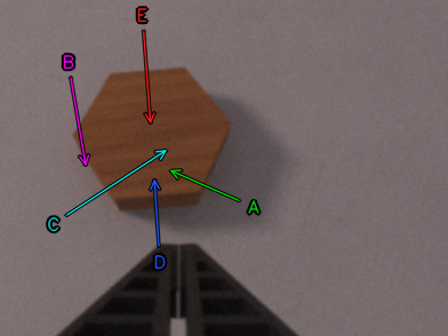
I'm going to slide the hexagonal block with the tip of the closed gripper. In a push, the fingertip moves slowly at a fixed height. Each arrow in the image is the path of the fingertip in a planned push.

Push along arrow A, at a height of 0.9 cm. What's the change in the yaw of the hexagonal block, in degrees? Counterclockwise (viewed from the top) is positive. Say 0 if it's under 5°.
-15

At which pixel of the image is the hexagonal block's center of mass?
[153, 137]

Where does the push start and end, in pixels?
From [239, 200] to [171, 170]
